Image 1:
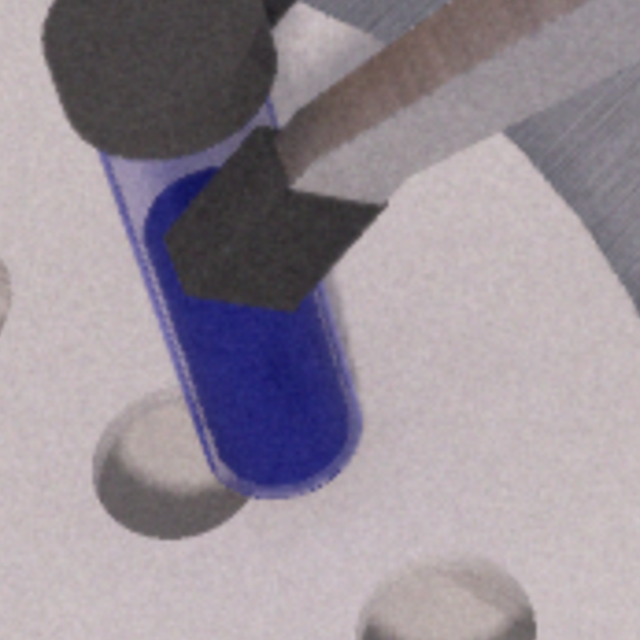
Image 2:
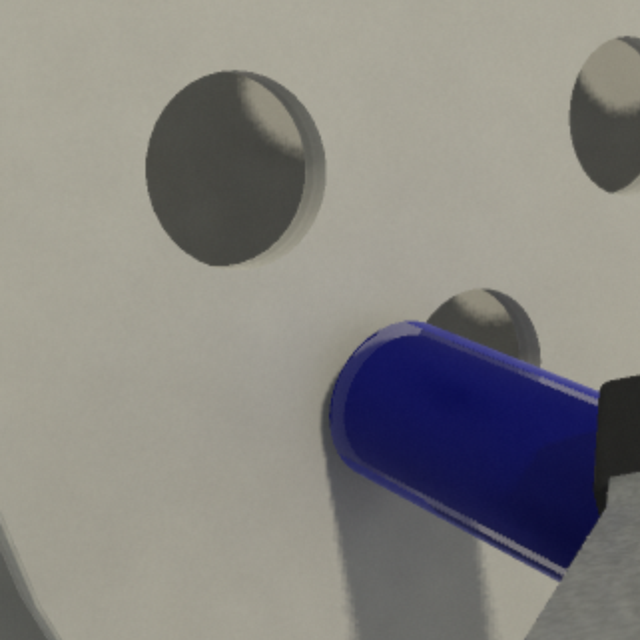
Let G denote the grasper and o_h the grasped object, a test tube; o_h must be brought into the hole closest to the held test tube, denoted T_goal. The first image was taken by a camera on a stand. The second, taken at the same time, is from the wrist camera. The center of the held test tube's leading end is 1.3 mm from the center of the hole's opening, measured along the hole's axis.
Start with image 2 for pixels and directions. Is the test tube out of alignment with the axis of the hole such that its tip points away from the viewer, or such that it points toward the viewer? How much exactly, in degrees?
Toward, 3.7 degrees

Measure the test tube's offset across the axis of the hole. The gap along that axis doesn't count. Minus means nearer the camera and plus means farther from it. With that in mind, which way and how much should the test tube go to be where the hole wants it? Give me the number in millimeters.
+12.6 mm

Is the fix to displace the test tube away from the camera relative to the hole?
Yes
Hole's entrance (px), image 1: (177, 461)
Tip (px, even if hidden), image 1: (284, 437)
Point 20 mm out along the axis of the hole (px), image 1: (146, 383)
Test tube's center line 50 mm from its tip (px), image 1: (202, 182)
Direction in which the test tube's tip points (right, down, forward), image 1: [0.18, 0.57, 0.80]
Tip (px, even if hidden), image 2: (394, 398)
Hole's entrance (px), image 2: (476, 372)
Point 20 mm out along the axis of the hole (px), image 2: (579, 397)
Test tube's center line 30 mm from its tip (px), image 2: (557, 474)
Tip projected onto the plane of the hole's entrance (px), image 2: (388, 397)
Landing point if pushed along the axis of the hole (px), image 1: (286, 442)

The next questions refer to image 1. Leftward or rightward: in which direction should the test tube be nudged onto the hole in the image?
Leftward
